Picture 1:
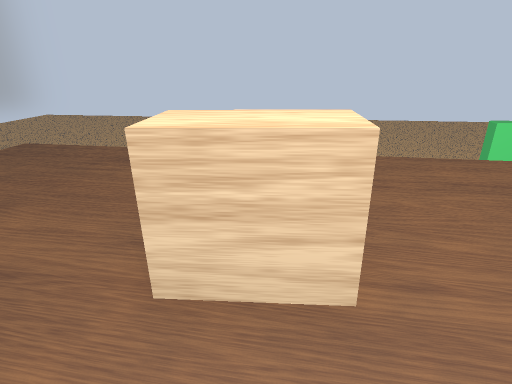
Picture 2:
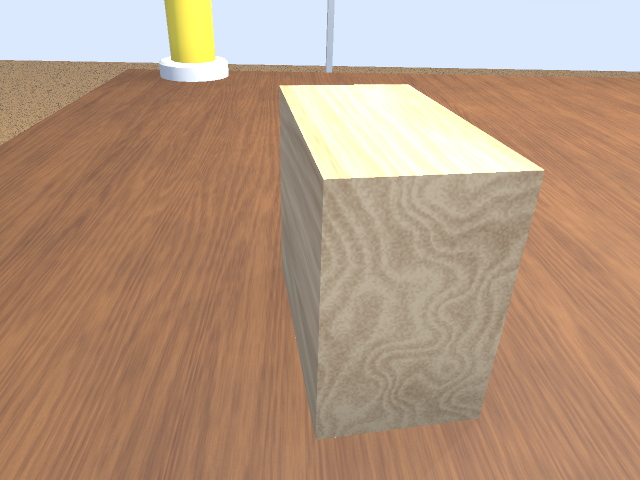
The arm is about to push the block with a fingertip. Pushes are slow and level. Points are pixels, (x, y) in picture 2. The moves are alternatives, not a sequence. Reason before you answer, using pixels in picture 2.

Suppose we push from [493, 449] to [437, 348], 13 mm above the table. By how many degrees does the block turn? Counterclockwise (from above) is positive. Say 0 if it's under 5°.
Center of mass: [368, 234]
Looking along the push, its line passes 19 mm right of the center of mass.
Pushing on the right turns it counterclockwise.
Answer: 11

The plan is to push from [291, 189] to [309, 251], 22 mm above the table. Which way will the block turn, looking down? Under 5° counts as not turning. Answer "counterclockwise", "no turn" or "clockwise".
Center of mass: [368, 234]
Looking along the push, its line passes 17 mm right of the center of mass.
Pushing on the right turns it counterclockwise.
Answer: counterclockwise
